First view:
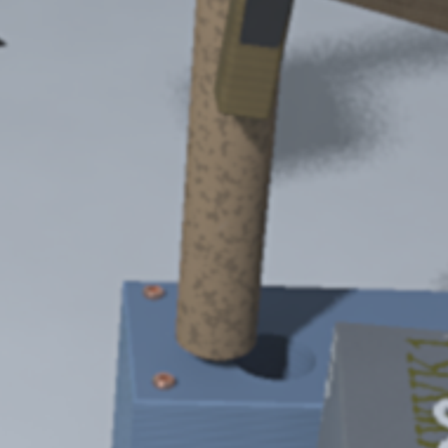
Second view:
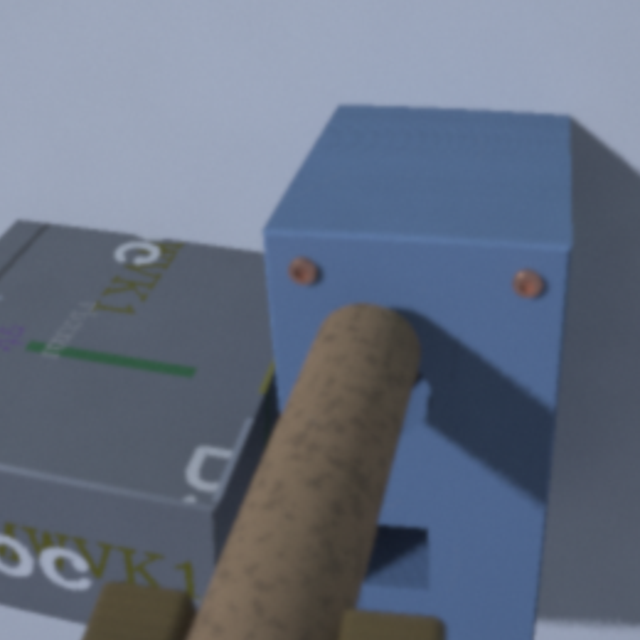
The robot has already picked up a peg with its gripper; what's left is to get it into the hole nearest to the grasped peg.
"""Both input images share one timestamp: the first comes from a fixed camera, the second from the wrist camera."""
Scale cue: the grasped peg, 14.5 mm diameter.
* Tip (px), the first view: [215, 336]
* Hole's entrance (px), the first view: [273, 356]
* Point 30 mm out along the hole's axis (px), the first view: [291, 210]
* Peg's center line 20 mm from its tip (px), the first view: [223, 239]
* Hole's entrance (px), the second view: [378, 397]
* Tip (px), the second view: [368, 349]
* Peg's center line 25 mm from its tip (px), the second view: [329, 462]
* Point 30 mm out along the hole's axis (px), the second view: [340, 539]
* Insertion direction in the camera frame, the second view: [0.08, -0.58, 0.81]
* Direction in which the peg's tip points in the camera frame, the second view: [0.10, -0.56, 0.83]
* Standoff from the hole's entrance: 4.2 mm
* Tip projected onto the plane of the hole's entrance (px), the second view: [373, 333]
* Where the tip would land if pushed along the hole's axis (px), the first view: [213, 356]
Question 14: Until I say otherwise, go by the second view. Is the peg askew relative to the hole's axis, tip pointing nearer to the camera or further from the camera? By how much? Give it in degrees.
1° further
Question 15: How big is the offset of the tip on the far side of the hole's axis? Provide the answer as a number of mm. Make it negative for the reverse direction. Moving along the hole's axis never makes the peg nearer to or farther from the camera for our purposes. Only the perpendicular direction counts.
-10.5
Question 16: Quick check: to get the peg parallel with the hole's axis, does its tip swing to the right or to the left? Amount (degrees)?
1° left
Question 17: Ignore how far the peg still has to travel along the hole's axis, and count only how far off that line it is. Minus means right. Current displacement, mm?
3.3 mm
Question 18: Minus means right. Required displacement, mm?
-3.3 mm
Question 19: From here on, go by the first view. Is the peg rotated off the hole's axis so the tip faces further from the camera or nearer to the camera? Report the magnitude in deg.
1° further
